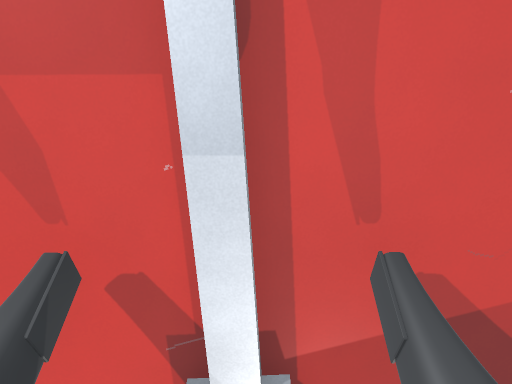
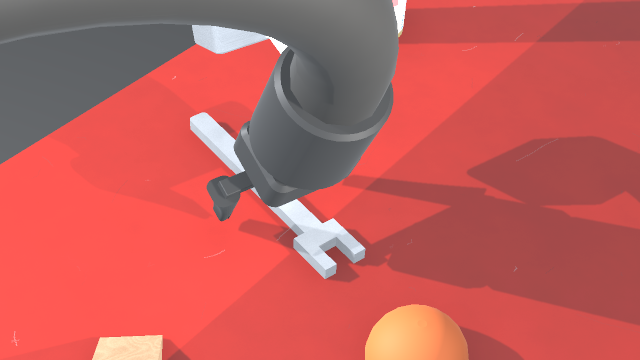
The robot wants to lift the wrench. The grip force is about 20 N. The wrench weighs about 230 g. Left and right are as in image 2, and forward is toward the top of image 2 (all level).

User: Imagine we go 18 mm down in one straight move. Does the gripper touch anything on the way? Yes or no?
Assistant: Yes
